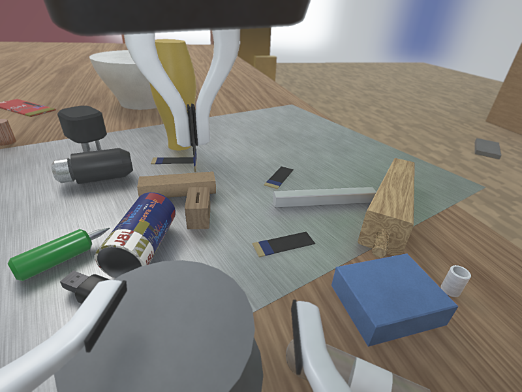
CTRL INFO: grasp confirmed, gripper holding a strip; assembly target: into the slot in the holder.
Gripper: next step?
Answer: It's lined up and straight, so guide it straight in.
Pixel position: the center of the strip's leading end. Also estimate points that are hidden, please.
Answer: [195, 167]
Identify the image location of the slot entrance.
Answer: [197, 197]
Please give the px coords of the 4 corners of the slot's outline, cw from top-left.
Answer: [197, 192], [199, 191], [198, 202], [195, 203]
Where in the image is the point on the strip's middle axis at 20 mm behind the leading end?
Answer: [193, 137]
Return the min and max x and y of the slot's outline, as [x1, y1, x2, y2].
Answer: [195, 191, 199, 203]
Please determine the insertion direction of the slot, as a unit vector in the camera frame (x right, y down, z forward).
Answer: [-0.05, 0.84, 0.54]
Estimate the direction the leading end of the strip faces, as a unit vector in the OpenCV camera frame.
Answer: [-0.05, 0.84, 0.54]
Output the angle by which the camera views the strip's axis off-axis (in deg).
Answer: 63
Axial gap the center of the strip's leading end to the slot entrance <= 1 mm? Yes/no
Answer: no
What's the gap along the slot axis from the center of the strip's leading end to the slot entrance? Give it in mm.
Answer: 22.6 mm
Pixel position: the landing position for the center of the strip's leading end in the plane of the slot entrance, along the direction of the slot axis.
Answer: [198, 197]
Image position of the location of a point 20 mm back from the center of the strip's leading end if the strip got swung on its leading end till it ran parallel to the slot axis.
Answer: [193, 137]
